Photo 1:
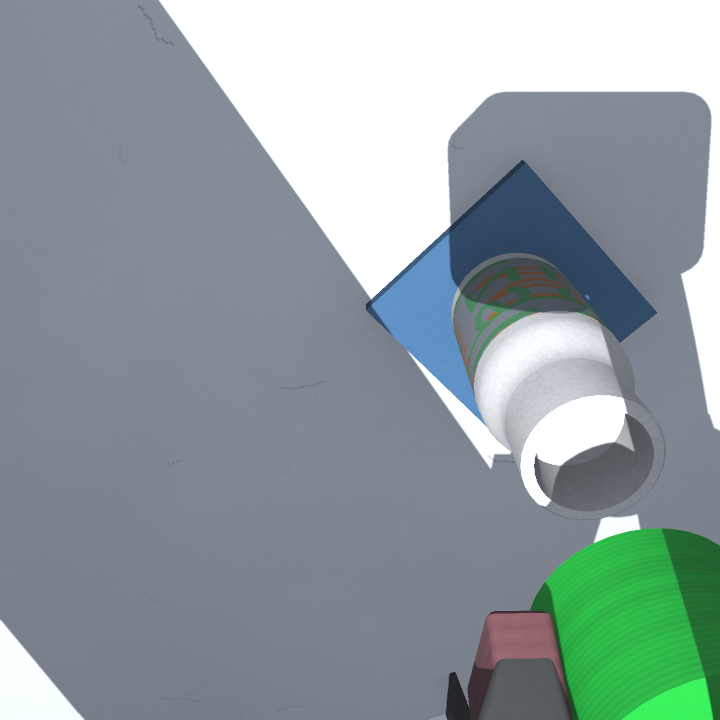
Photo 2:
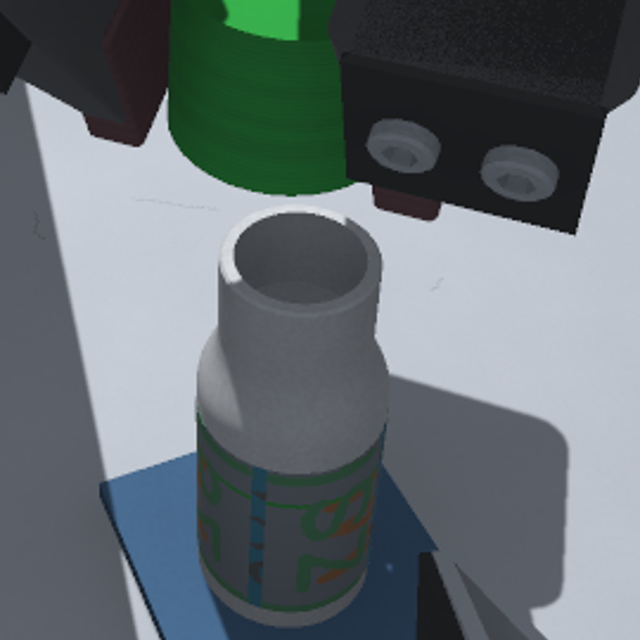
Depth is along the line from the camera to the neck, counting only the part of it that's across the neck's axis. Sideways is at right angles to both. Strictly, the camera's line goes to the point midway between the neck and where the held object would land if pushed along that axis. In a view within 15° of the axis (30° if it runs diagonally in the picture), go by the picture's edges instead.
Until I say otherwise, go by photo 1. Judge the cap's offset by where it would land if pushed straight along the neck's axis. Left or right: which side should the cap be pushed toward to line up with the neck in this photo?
right
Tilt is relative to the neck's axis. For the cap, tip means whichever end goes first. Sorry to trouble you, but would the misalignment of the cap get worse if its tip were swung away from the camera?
No
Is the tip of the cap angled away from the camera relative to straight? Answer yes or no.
no
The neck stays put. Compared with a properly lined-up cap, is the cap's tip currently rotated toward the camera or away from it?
The tip is rotated 2° toward the camera.
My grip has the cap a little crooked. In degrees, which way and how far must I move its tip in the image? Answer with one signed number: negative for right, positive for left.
-2°
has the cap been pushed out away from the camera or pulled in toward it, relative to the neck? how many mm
pushed out away from the camera, 4.1 mm
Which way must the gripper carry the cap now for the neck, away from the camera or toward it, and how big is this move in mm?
Toward the camera, 4.1 mm.
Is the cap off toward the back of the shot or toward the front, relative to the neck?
Toward the back
